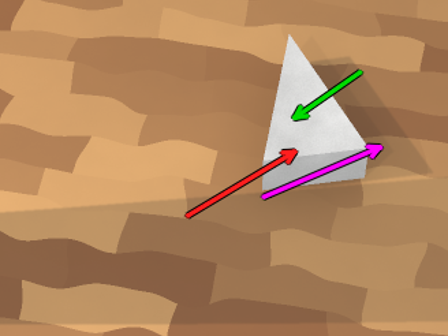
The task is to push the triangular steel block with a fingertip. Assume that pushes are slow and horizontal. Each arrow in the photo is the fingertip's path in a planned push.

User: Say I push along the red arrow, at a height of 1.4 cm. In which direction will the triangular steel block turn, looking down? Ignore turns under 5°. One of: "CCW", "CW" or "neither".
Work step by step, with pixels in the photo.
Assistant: The push goes from [187, 215] to [294, 151].
In the photo, it goes mostly right.
The center of mass is at [305, 127].
The push's line passes below the center of mass.
Pushing right, below the center of mass, turns it counterclockwise.
Answer: CCW
